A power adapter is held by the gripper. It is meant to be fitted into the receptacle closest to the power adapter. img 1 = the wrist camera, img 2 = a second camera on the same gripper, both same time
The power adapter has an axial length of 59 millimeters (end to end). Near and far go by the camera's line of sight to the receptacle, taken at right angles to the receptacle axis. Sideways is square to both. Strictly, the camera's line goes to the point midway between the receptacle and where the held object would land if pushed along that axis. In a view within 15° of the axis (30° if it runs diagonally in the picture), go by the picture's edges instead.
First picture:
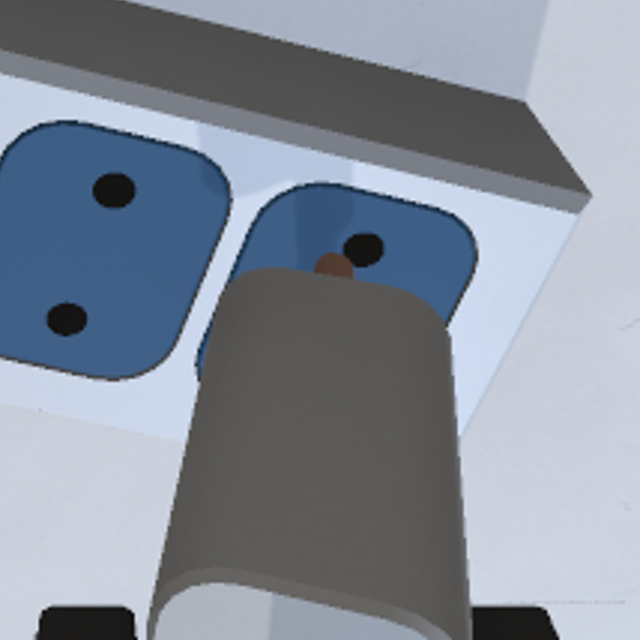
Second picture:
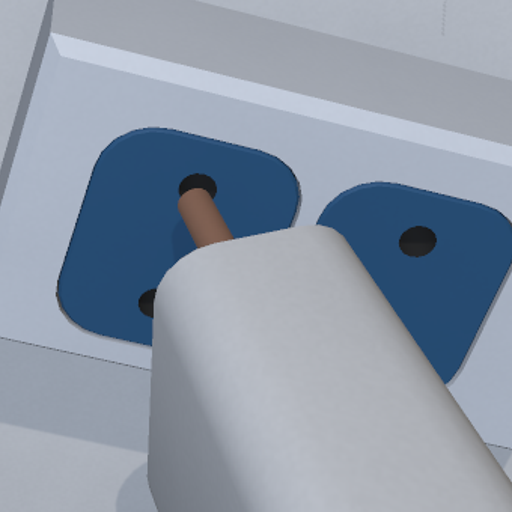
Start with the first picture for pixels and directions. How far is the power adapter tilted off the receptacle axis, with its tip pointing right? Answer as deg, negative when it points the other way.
13
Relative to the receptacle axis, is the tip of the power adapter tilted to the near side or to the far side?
Far side
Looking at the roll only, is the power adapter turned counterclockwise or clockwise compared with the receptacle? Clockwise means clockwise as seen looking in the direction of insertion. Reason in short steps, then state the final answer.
Across its tip, its midline runs from (309, 334) to (345, 341)
Matched to the receptacle, that would run from (310, 330) to (344, 345)
So it's rolled about 16° counterclockwise
Answer: Counterclockwise
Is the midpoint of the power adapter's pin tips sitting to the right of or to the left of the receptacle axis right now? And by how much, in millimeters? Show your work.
Tip at (327, 337), receptacle at (333, 313)
Gap along the axis ≈ 3.1 mm
Pushed straight in, it lands at (321, 319)
Its miss has a component of 14.3 px left
Scale that way ≈ 8.42 px/mm
Offset = 14.3 / 8.42 = 1.7 mm
Answer: Left, 1.7 mm
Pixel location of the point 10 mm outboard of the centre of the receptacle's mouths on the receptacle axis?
(355, 373)
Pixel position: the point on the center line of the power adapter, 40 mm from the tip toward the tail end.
(306, 607)
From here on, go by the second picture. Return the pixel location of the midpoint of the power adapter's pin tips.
(189, 256)
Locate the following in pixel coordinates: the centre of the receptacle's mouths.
(176, 247)
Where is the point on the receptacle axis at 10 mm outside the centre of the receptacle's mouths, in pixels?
(180, 298)
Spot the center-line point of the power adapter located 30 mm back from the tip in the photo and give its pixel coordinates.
(284, 448)
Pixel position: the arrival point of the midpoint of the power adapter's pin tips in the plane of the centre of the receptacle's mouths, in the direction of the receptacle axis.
(187, 241)
